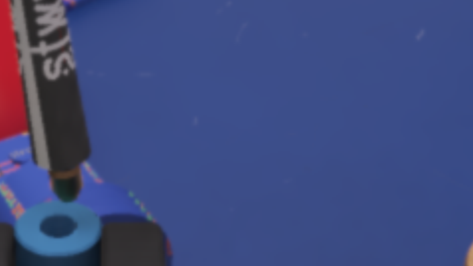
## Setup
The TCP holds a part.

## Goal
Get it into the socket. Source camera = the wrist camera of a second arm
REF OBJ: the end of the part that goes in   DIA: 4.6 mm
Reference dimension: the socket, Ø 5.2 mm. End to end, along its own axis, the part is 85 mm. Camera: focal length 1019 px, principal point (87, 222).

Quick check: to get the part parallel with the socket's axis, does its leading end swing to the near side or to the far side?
Far side
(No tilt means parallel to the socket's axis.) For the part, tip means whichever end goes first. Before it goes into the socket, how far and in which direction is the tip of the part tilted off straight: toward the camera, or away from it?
3° toward the camera
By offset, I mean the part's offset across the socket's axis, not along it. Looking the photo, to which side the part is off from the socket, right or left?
Right
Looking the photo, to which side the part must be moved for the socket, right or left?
Left
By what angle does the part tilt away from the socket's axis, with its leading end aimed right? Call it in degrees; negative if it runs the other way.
7
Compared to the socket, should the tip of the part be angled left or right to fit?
Left.
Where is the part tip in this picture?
(68, 197)
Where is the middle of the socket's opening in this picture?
(58, 225)
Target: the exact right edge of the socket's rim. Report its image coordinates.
(76, 225)
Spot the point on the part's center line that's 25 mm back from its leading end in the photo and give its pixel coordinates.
(41, 34)
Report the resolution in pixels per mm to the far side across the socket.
4.4
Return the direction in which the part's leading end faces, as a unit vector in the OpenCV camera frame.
[0.13, 0.81, 0.58]
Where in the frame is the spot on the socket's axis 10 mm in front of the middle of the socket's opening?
(56, 168)
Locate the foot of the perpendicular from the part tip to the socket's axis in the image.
(57, 199)
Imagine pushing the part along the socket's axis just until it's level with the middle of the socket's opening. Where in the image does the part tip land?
(69, 223)
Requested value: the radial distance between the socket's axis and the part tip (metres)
0.0017 m
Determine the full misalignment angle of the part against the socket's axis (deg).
8 deg
